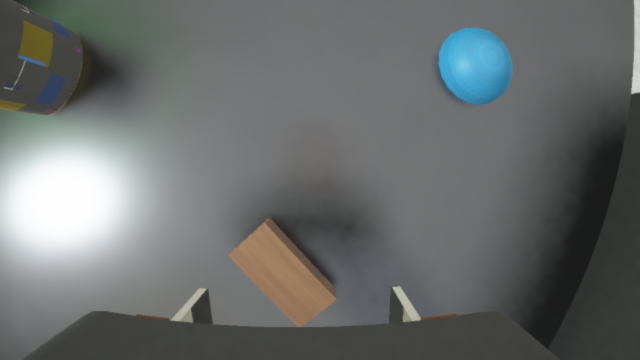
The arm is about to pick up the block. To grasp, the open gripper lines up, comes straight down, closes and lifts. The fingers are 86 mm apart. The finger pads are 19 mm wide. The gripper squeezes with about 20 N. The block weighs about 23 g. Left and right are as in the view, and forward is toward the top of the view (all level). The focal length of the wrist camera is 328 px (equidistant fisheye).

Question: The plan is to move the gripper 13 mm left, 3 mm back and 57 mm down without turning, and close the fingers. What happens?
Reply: It's held firmly, and lifts cleanly.
